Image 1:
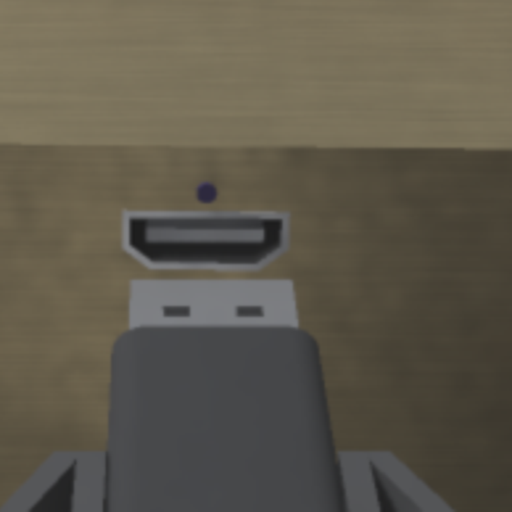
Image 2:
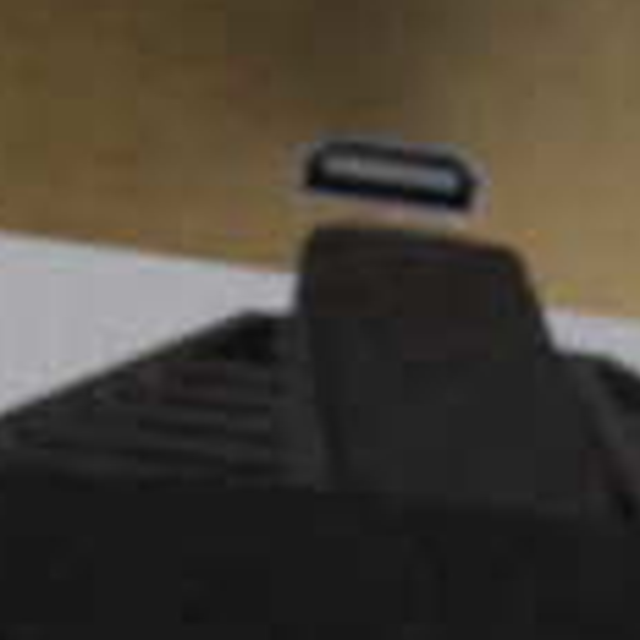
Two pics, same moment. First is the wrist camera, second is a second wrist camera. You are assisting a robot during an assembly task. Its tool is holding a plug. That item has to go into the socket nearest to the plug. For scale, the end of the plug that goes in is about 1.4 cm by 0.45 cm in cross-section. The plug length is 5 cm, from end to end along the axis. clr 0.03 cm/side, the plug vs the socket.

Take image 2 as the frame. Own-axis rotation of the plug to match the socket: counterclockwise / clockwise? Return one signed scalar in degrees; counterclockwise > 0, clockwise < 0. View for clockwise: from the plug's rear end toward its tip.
-1

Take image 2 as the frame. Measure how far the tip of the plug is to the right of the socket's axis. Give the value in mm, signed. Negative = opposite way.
-1

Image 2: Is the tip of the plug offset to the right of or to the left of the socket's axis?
Left

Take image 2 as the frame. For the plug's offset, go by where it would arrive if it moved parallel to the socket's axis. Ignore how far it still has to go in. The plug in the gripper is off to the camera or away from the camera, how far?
Away from the camera, 2 mm.

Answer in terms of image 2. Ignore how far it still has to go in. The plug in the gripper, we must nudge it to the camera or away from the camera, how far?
To the camera, 2 mm.

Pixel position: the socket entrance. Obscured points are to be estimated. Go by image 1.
[205, 240]

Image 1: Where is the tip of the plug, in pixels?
[210, 300]

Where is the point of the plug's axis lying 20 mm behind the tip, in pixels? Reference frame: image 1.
[220, 481]

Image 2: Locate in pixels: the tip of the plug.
[396, 247]

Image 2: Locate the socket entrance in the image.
[391, 175]

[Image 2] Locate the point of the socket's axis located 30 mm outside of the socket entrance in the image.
[425, 320]

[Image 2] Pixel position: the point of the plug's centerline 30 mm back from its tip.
[435, 423]

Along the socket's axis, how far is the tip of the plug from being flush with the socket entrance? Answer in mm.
11 mm

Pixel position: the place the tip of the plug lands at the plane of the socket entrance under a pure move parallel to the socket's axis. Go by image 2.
[386, 198]

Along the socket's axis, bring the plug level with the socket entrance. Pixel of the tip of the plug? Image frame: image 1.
[206, 221]
